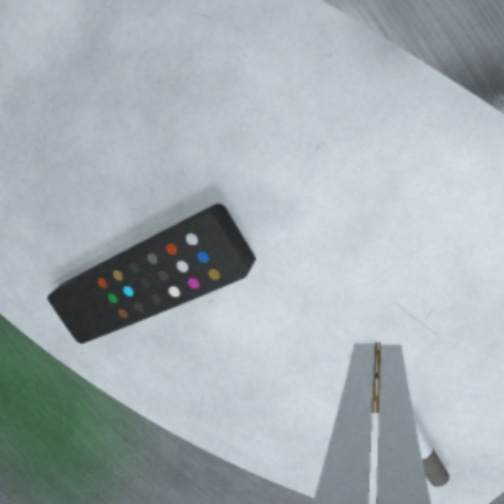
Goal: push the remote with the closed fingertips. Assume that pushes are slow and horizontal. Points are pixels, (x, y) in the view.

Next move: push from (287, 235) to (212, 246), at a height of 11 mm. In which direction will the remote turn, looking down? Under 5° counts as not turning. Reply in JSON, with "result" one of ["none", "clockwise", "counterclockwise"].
{"result": "none"}
